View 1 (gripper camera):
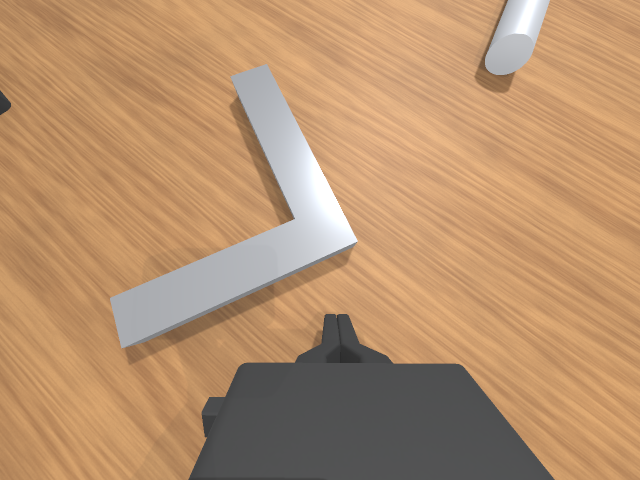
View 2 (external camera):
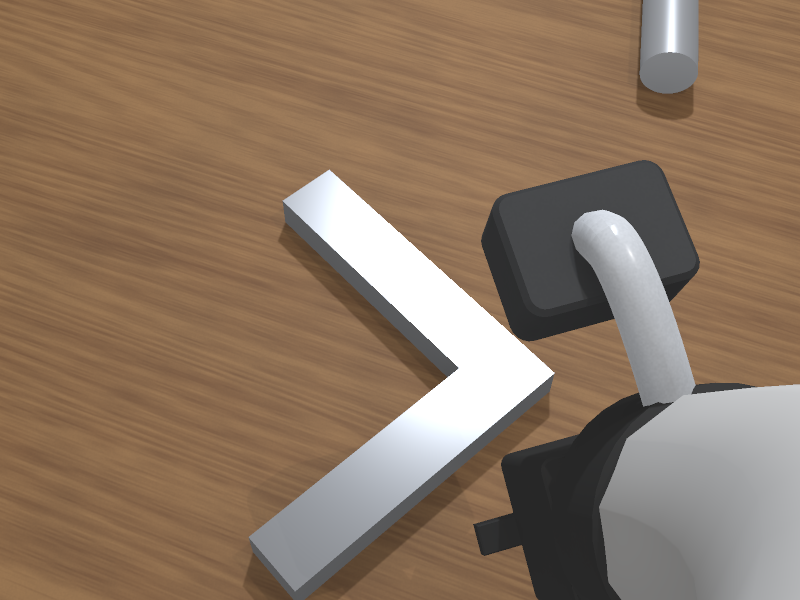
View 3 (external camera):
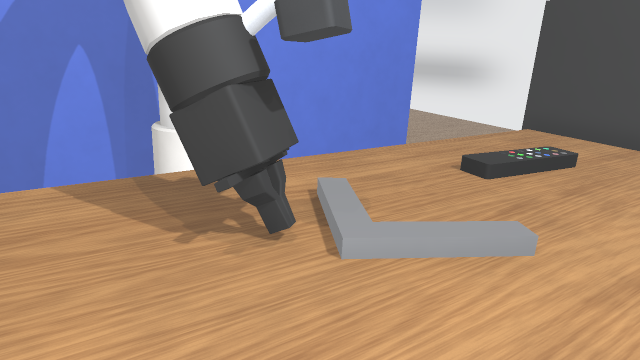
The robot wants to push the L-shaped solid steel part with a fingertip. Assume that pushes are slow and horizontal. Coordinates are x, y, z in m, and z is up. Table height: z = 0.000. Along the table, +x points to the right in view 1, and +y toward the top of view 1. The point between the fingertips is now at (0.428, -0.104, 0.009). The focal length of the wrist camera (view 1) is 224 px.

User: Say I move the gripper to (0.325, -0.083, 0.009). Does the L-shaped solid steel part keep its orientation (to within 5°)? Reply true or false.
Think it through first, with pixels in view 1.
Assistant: The push goes from (336, 328) to (143, 286).
In view 1, it goes mostly left.
The center of mass is at (262, 206).
The push's line passes below the center of mass.
Pushing left, below the center of mass, turns it clockwise.
Answer: false
